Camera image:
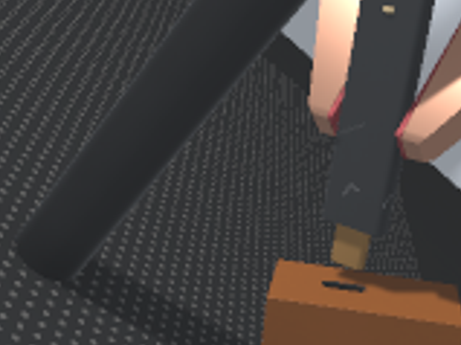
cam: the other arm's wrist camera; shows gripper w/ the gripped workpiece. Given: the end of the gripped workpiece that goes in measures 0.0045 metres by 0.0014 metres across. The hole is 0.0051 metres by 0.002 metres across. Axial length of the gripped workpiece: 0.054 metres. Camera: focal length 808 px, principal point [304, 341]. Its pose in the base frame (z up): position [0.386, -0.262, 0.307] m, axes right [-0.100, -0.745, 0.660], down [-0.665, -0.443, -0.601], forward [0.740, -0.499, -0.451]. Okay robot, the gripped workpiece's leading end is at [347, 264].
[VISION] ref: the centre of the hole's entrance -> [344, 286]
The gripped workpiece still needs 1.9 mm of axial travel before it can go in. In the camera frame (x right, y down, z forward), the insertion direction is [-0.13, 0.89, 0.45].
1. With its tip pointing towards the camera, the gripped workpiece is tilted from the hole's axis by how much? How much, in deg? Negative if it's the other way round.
0

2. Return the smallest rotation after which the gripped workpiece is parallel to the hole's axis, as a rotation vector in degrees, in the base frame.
[-1, 1, 0]

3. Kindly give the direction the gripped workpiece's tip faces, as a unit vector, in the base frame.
[-0.24, -0.50, -0.83]

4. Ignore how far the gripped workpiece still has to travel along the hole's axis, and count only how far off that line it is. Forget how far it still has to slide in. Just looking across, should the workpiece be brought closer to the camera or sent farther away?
closer

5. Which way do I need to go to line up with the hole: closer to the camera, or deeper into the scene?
Closer to the camera.

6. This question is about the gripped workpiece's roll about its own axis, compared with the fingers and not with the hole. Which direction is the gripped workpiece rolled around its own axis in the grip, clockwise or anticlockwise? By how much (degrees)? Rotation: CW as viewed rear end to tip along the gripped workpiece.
Unclear from this view: somewhere between 25° clockwise and 12° anticlockwise. A closer look or another angle would help.

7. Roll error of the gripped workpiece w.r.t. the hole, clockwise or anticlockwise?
clockwise
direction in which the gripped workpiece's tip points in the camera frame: [-0.15, 0.88, 0.45]
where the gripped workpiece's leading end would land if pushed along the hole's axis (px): [344, 278]
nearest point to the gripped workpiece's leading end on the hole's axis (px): [346, 271]
